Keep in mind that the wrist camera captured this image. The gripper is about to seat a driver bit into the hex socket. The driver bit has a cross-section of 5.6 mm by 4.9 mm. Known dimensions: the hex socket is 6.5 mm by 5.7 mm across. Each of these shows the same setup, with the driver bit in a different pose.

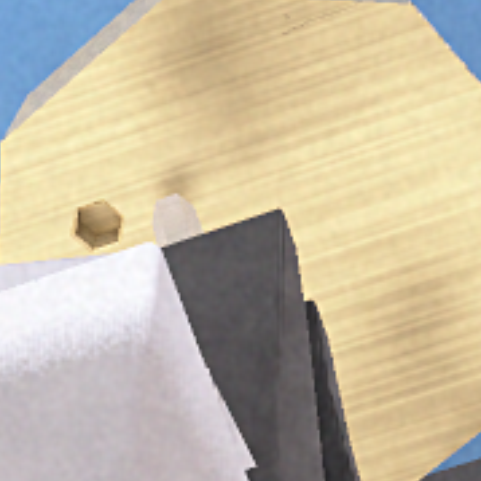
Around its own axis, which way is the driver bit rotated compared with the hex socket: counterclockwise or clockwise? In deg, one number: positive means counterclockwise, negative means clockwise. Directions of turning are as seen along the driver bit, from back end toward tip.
0
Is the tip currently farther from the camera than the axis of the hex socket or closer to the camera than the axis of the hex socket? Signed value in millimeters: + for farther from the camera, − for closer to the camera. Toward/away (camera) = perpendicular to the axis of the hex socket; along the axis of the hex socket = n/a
-5
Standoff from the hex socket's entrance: 6 mm

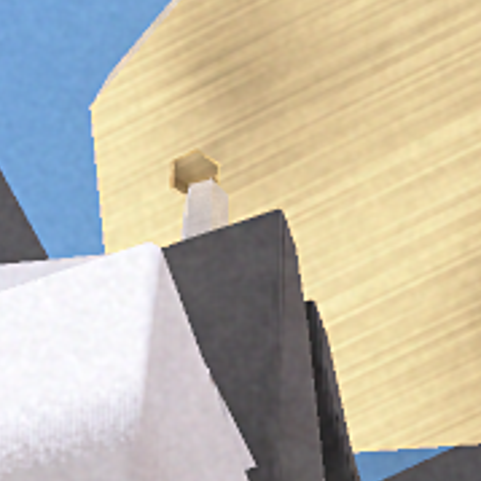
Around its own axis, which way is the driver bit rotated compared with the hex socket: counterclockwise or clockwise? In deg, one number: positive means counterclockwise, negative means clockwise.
-12
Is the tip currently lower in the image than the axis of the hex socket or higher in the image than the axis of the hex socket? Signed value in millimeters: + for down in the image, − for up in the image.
0
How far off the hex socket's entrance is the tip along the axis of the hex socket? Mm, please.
Unclear from nearly end-on: probably 6 to 27 mm. A side view would settle it.

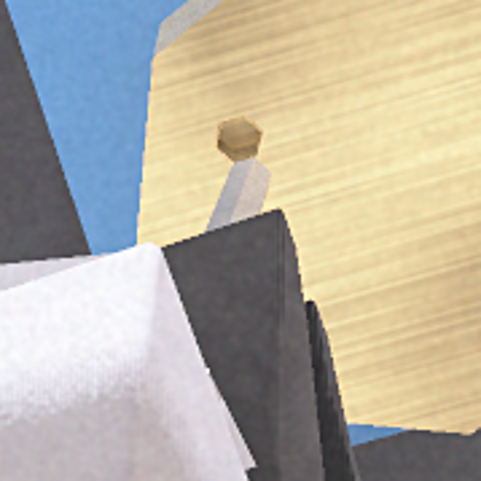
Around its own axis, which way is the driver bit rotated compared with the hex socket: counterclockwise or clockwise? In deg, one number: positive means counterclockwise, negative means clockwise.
2
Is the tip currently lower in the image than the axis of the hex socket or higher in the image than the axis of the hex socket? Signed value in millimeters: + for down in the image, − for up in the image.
-1
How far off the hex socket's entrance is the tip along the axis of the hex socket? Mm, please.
Unclear from nearly end-on: probably 15 to 37 mm. A side view would settle it.

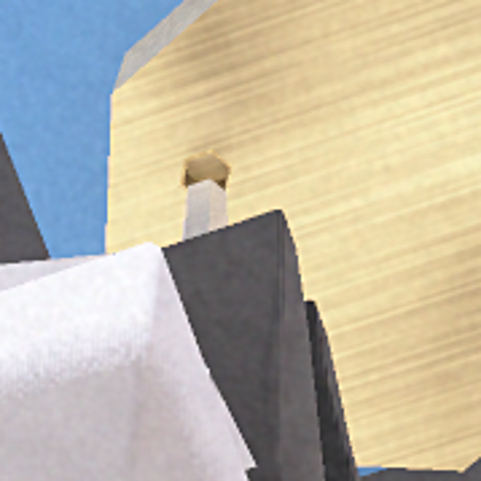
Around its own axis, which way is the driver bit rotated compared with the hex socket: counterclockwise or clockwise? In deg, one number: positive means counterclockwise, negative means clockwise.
0
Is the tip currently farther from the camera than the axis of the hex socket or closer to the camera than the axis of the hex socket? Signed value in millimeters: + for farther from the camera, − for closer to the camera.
0
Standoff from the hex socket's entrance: 11 mm

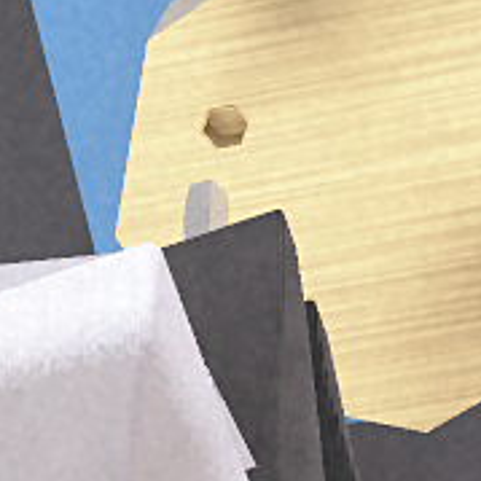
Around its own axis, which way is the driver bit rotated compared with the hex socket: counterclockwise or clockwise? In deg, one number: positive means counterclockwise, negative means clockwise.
5
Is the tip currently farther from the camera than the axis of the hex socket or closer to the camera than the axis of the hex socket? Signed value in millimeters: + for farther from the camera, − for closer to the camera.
2
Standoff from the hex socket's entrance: 27 mm

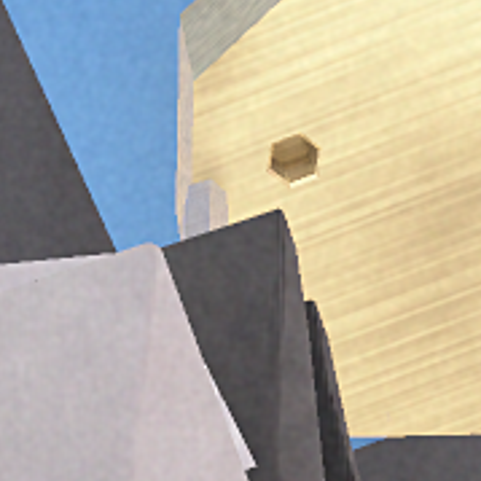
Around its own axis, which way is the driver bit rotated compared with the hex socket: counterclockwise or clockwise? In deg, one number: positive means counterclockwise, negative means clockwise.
-3
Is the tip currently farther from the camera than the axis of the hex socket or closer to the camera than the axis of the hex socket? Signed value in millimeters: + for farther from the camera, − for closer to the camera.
2
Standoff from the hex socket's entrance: 1 mm

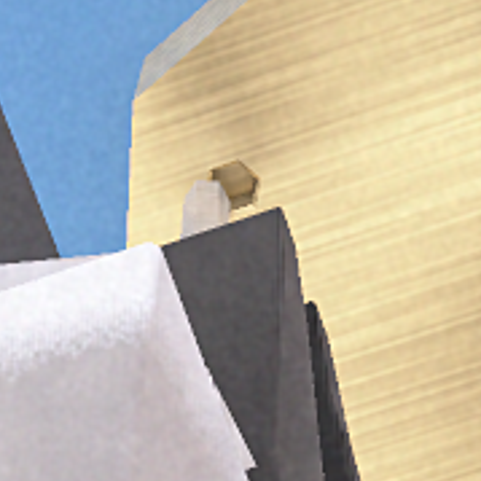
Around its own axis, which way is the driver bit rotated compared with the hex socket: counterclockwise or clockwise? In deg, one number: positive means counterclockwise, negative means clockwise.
-23
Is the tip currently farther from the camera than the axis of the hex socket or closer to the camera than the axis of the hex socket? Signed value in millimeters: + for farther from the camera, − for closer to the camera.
1
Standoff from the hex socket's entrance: 0 mm

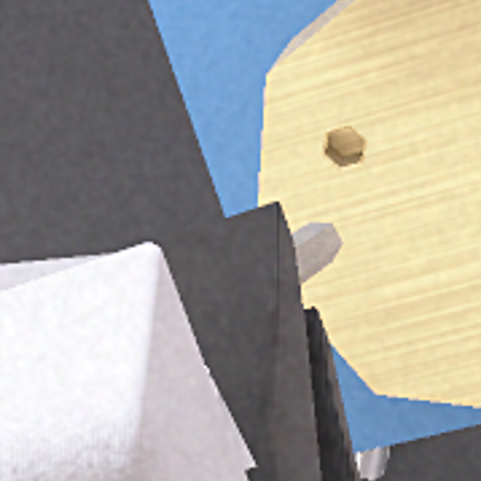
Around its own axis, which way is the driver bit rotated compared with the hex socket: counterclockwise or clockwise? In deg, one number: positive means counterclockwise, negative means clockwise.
-18
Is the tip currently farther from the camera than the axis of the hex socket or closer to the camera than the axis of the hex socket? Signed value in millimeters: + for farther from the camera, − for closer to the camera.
-2
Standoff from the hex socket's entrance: 48 mm
